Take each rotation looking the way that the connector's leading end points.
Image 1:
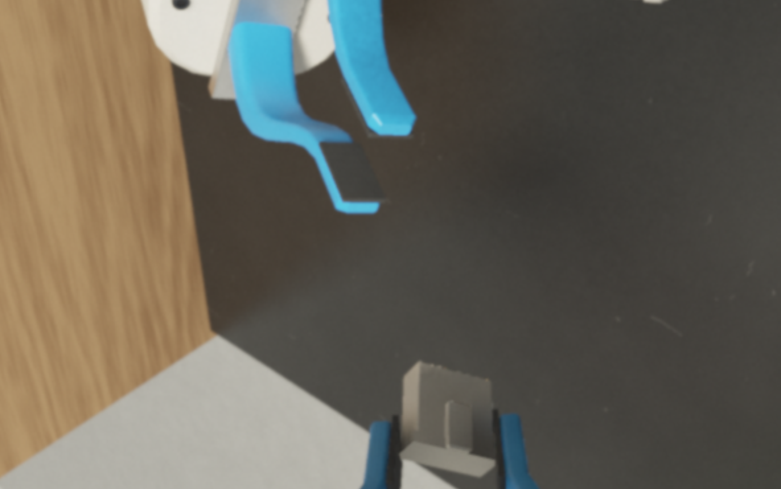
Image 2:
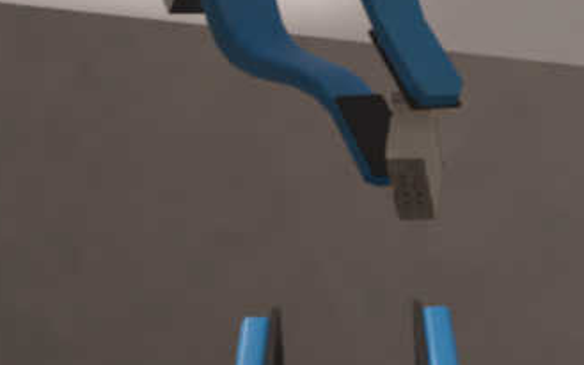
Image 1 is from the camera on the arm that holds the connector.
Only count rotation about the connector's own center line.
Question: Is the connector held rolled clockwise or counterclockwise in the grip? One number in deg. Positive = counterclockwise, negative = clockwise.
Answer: -30
